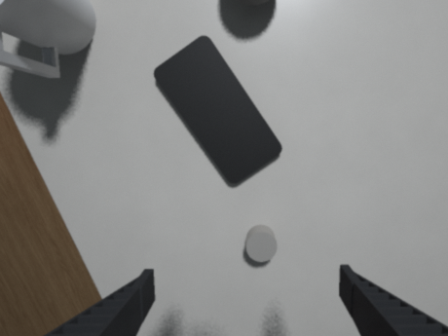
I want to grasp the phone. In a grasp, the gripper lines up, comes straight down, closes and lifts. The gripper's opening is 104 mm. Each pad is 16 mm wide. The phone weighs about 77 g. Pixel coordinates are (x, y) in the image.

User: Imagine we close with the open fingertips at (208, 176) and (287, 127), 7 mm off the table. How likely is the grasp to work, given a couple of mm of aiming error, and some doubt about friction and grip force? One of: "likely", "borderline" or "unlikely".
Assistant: borderline
